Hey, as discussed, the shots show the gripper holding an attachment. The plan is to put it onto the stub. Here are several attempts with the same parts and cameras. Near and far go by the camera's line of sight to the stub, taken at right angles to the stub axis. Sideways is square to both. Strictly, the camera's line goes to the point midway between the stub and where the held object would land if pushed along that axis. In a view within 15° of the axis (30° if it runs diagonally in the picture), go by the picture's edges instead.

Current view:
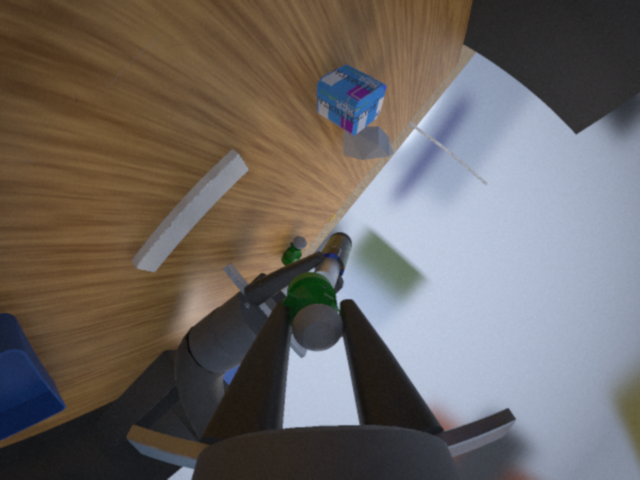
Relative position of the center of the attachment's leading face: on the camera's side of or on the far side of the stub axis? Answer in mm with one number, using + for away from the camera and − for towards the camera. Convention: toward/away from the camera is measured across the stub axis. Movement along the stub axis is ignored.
-7
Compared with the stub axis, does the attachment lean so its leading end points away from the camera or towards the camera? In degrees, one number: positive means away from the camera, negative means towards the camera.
16.3
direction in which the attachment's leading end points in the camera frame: [-0.11, -0.12, 0.99]

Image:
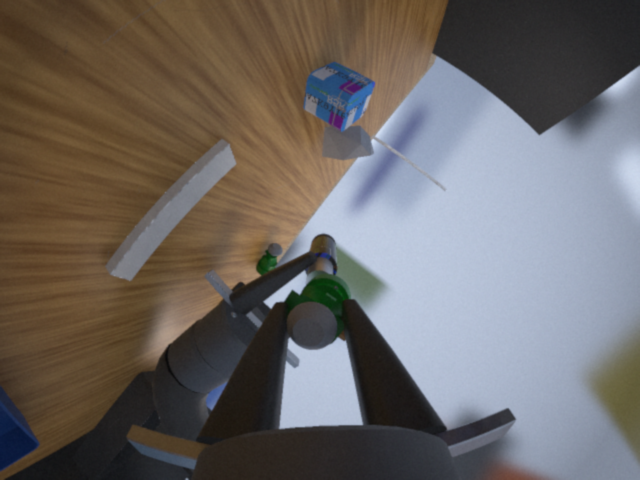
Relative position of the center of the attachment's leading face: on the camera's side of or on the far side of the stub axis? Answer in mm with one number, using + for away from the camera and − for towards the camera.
0
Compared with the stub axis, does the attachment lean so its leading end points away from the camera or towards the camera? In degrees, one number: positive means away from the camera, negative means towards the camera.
8.7
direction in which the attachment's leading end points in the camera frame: [0.18, -0.08, 0.98]

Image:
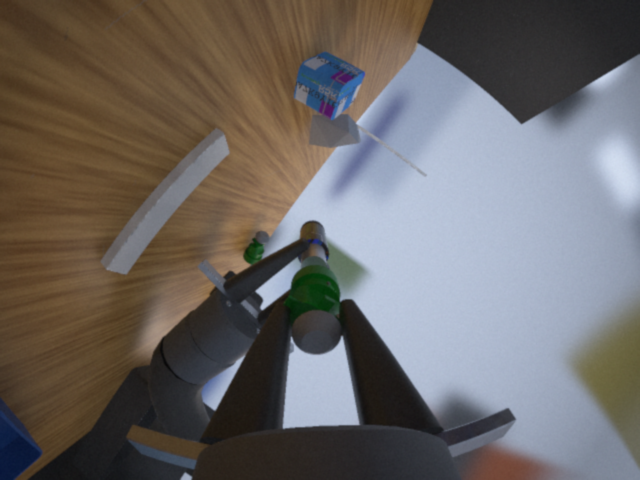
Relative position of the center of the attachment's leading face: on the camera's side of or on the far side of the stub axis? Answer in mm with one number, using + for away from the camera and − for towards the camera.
0
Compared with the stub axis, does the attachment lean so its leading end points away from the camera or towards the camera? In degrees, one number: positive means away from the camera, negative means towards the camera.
0.0
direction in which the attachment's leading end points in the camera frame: [-0.04, -0.29, 0.96]

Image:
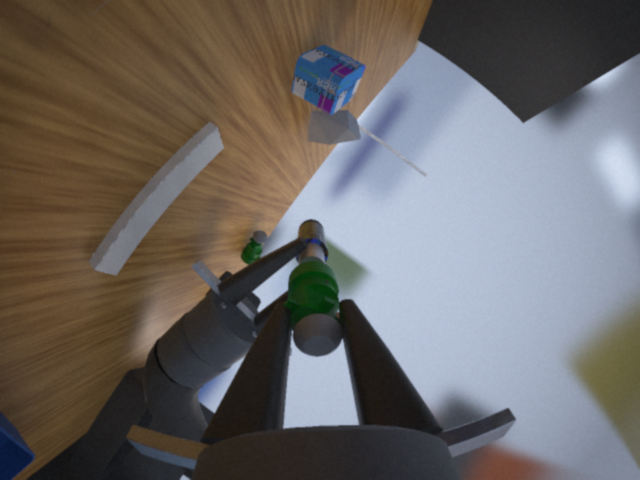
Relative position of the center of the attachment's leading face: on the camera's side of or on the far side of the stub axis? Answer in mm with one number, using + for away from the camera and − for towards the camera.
0
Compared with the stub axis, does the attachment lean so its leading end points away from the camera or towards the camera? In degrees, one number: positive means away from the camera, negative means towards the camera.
-6.0
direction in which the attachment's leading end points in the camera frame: [-0.08, -0.39, 0.92]

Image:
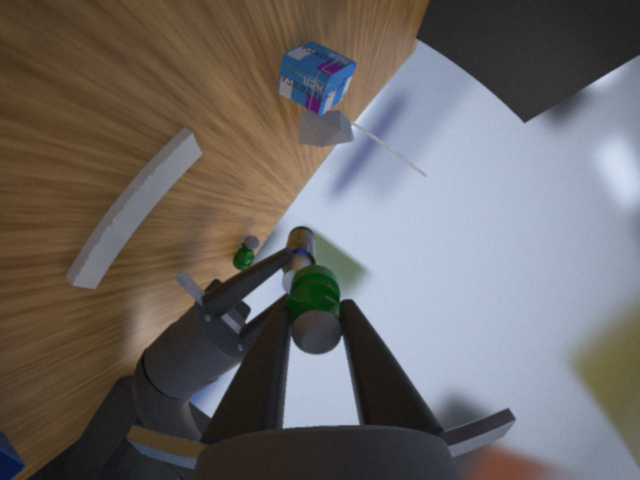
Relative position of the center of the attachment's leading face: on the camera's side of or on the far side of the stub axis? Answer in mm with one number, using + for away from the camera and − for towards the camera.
-1
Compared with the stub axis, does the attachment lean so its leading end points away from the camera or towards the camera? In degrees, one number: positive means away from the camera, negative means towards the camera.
0.0
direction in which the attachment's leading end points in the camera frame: [-0.04, -0.29, 0.96]

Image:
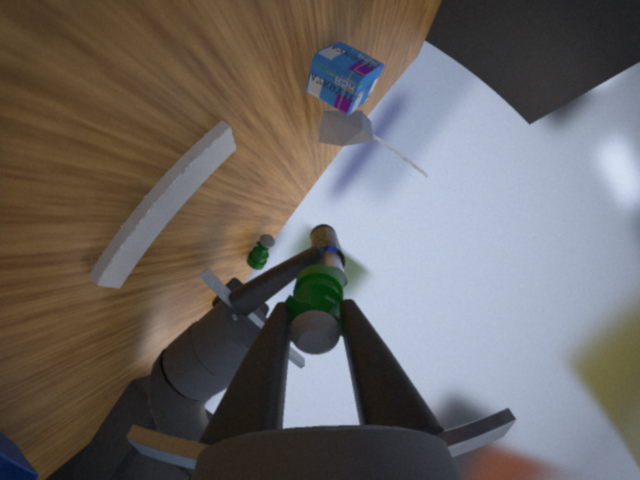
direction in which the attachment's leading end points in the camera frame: [0.04, -0.29, 0.96]

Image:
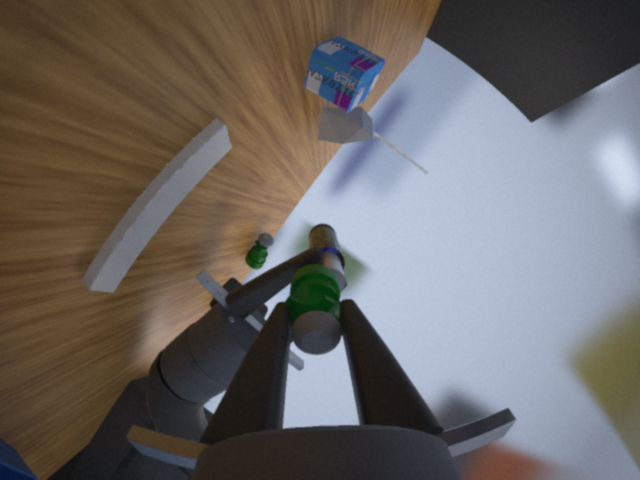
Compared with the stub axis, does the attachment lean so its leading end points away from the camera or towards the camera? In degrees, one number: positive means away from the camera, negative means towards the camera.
0.0
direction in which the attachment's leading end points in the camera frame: [-0.04, -0.30, 0.95]

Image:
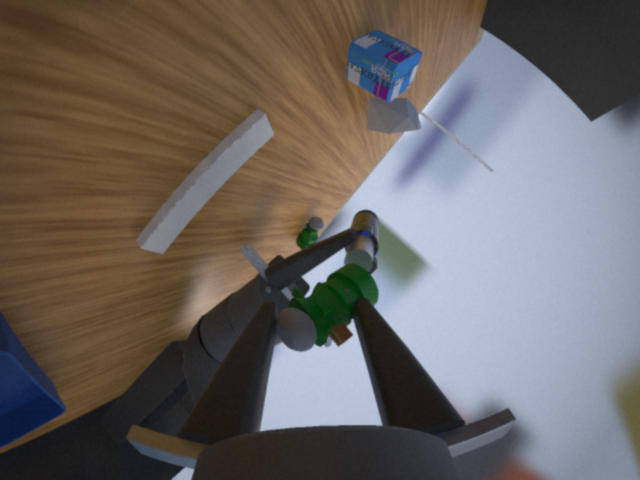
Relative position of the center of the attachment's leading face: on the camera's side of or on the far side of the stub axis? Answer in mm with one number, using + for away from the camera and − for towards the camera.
3
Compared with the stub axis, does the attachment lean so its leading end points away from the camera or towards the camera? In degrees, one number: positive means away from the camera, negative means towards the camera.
-11.6
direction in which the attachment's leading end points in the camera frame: [0.72, -0.35, 0.61]
